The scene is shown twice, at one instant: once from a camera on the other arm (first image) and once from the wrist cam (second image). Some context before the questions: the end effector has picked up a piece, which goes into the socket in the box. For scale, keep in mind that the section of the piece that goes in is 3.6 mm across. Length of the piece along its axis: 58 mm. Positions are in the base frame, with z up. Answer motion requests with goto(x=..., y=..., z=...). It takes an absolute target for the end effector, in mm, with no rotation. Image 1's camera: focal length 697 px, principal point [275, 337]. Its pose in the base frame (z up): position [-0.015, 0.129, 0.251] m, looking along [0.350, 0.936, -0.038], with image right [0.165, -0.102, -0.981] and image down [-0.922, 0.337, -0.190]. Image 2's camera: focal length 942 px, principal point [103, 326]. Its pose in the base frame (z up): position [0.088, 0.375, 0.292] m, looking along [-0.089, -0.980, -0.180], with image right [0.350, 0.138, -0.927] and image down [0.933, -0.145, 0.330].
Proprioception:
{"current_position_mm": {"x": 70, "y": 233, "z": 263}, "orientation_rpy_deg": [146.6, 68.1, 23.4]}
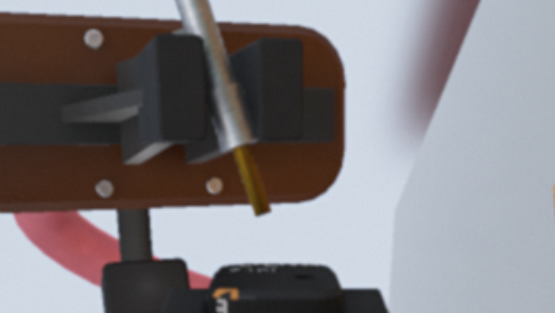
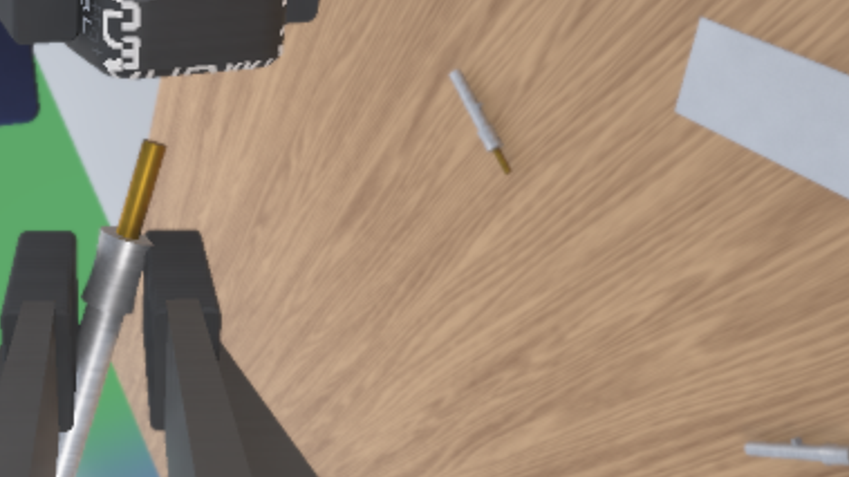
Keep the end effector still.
goto(x=70, y=233, z=263)
